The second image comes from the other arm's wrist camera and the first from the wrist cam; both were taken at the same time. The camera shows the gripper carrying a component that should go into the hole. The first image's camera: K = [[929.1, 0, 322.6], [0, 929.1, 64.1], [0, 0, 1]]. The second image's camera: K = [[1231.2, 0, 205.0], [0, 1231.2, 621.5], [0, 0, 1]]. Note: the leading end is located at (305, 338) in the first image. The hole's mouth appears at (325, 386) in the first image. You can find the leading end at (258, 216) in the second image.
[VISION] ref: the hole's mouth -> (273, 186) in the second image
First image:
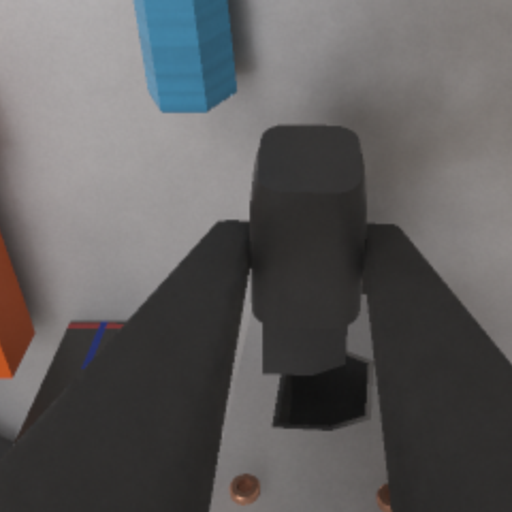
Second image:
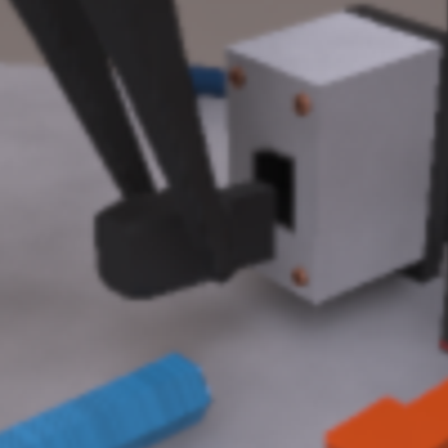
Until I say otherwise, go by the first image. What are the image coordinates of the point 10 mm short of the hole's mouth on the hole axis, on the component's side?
(324, 346)
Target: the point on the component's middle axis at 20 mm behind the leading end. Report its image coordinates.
(307, 257)
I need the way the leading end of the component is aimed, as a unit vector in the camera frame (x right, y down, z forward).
[-0.03, 0.85, 0.52]
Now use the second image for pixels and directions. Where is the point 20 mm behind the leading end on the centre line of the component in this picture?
(191, 234)
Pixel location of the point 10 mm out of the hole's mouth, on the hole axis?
(241, 198)
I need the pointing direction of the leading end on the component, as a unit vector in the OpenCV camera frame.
[0.83, -0.36, 0.43]
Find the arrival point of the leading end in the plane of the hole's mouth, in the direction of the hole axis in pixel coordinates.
(283, 206)
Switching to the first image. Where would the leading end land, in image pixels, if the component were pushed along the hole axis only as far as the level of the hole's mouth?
(306, 369)
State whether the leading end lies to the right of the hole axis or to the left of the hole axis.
Left
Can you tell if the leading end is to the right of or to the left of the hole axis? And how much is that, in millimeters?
Left, 3.5 mm
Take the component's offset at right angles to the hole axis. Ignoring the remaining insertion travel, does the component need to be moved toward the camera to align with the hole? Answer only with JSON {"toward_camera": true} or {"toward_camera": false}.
{"toward_camera": true}
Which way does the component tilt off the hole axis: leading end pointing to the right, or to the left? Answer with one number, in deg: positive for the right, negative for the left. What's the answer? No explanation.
-3
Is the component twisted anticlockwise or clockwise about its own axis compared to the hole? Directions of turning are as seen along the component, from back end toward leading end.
Anticlockwise
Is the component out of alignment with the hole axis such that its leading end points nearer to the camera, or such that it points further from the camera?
Further
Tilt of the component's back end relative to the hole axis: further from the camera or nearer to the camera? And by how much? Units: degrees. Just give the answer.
Nearer, 4 deg
